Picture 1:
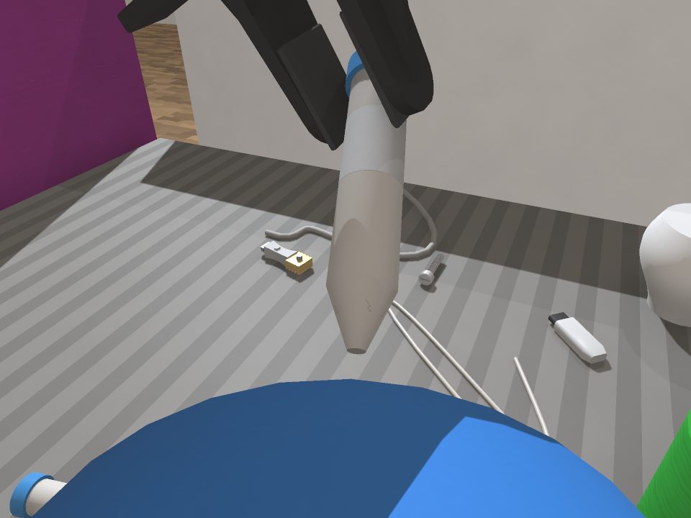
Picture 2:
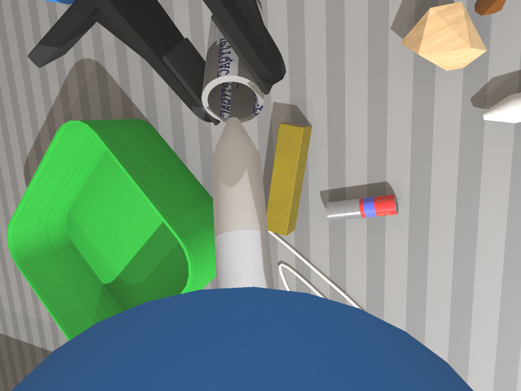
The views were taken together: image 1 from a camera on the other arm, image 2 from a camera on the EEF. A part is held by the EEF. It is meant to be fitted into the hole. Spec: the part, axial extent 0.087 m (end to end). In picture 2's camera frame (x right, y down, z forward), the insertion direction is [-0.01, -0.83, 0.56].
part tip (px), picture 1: (356, 351)
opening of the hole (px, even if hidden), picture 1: (350, 385)
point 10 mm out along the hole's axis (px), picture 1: (352, 338)
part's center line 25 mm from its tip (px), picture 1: (365, 251)
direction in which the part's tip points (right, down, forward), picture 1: [-0.09, 0.88, -0.47]
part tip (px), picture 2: (233, 120)
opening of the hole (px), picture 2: (232, 101)
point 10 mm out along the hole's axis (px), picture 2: (231, 121)
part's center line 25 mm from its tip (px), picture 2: (237, 184)
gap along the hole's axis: 7.4 mm
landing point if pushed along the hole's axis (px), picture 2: (233, 105)
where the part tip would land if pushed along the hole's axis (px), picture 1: (355, 386)

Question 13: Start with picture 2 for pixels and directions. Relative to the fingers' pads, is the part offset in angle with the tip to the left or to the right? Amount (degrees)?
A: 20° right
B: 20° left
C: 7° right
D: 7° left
D

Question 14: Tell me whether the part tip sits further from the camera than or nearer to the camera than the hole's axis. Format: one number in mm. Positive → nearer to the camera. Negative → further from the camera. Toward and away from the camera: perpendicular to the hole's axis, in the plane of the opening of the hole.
-1.9

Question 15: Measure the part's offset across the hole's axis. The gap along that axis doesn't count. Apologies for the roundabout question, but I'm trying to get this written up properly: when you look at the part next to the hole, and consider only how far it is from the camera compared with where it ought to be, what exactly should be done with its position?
Move it closer to the camera

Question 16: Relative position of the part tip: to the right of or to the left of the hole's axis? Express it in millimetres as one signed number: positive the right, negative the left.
+0.5

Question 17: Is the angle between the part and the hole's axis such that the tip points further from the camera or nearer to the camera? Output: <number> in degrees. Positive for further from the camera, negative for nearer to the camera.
-11

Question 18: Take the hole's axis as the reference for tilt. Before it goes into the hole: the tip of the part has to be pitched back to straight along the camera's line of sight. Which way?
Away from the lens

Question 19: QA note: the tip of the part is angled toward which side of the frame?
Left
